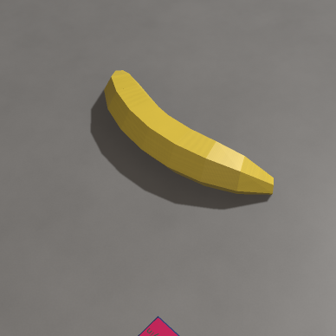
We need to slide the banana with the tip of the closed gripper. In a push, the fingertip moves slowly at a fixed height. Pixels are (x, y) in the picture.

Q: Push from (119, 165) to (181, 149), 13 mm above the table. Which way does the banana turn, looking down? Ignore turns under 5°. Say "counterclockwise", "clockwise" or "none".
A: counterclockwise
